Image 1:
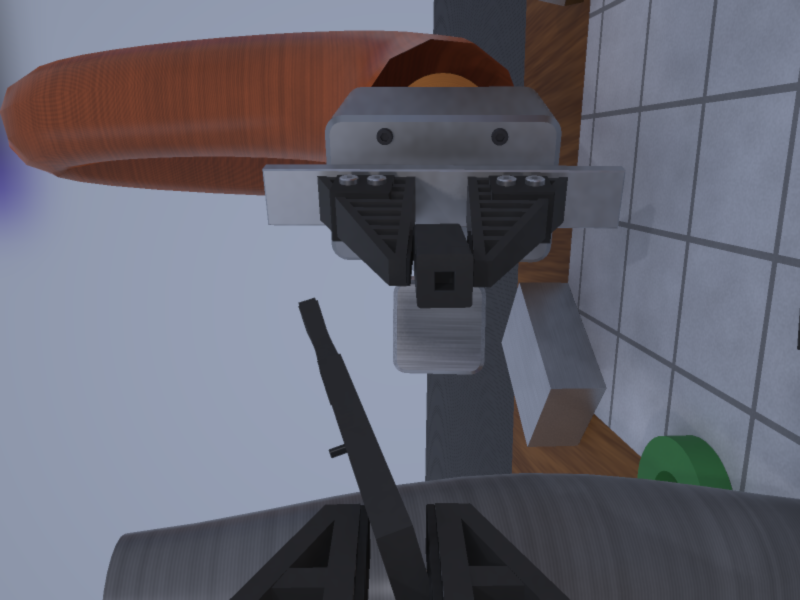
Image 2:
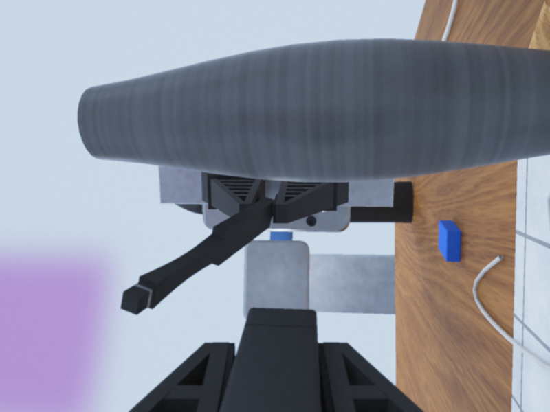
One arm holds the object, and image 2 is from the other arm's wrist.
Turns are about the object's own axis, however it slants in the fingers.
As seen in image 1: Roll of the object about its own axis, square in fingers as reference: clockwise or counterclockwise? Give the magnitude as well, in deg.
14 degrees counterclockwise
